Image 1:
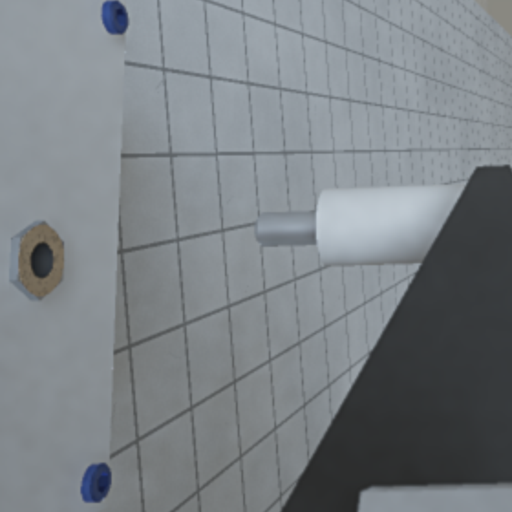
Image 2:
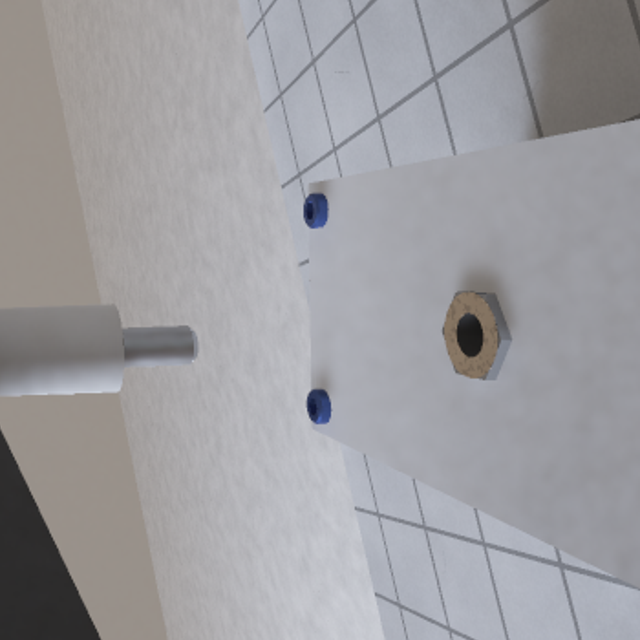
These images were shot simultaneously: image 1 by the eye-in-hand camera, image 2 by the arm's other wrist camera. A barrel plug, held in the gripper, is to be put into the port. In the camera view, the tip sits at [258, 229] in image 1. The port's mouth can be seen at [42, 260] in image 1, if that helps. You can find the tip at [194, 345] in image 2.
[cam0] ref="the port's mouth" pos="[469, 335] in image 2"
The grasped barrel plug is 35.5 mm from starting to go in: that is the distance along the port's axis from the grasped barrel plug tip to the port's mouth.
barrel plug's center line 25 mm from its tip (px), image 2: [14, 351]
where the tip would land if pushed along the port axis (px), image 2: [454, 334]
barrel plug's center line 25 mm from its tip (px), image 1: [414, 224]
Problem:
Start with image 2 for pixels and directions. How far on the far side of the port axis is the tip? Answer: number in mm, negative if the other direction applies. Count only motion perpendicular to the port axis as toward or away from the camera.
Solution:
+4
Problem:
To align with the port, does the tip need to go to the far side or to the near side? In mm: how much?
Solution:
near side, 4 mm
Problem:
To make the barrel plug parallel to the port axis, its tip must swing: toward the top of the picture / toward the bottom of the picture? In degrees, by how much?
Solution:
0 degrees
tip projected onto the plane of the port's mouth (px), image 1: [42, 238]
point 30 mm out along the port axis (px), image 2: [242, 344]
